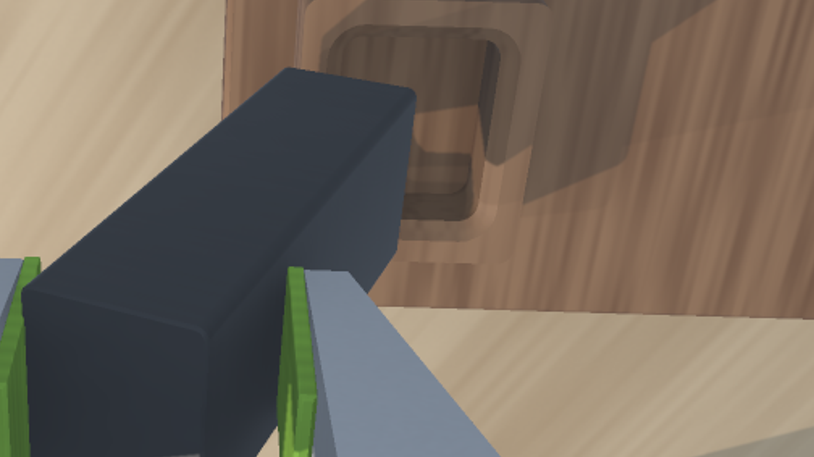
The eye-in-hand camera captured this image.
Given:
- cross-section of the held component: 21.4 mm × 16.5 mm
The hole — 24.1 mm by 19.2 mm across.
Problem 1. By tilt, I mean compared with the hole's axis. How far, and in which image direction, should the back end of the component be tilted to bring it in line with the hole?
21° to the right

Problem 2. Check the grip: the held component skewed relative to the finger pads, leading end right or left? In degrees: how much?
22° right

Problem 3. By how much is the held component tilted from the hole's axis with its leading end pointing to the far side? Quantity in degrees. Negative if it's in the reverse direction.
8

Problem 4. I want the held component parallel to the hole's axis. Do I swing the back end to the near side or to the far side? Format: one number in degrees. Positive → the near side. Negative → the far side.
-8

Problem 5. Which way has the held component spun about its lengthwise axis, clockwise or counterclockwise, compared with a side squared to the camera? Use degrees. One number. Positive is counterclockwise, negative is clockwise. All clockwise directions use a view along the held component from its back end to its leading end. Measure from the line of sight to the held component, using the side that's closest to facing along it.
33

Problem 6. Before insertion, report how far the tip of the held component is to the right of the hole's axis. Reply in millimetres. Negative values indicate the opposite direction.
-9.4

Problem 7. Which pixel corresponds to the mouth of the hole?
(414, 138)

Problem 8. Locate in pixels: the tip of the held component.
(340, 162)

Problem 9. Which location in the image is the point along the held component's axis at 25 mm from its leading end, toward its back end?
(265, 246)

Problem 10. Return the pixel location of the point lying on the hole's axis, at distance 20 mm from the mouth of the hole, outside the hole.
(438, 205)

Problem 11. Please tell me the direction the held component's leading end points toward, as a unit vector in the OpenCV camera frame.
[0.40, -0.47, 0.79]

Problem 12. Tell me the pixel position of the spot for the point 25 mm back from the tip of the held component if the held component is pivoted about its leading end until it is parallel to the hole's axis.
(359, 257)

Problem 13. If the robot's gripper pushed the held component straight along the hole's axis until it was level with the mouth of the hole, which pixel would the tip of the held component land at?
(335, 141)
